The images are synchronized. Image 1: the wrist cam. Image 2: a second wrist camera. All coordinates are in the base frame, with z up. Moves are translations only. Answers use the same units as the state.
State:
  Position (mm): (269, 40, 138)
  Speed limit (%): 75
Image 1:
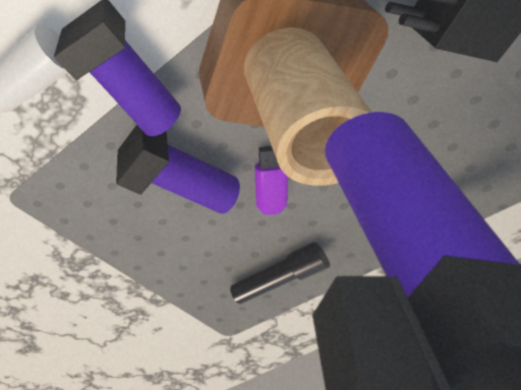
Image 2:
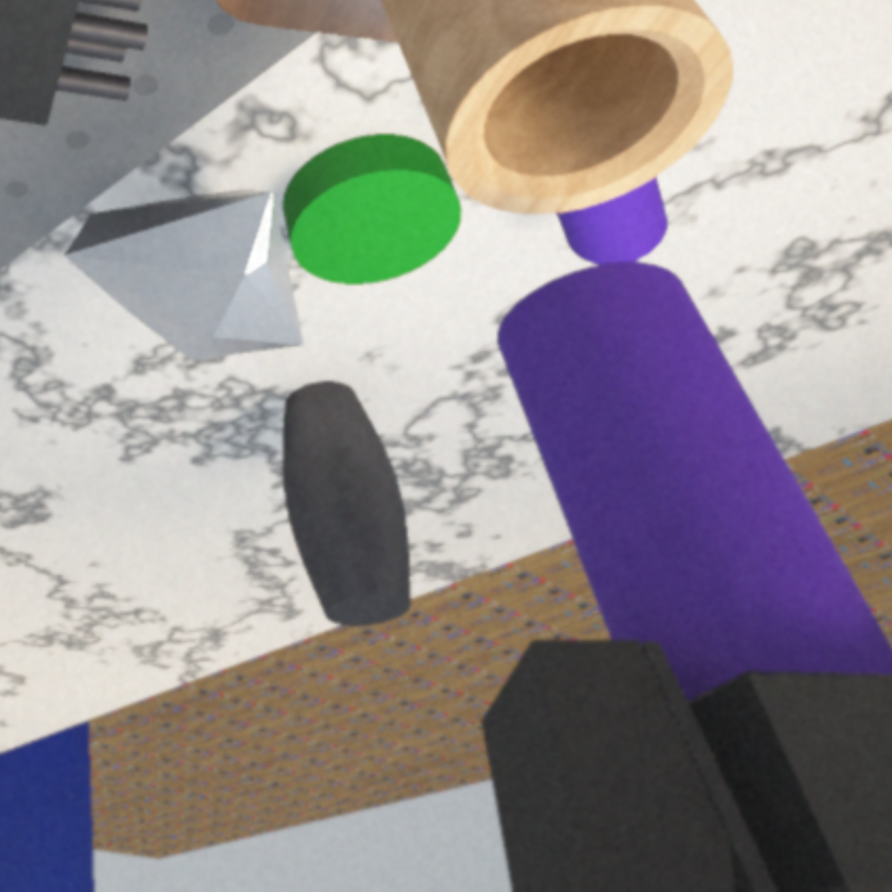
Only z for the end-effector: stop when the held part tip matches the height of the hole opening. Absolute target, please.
(269, 40, 120)
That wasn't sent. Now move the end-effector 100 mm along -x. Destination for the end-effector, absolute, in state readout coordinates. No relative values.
(169, 40, 138)
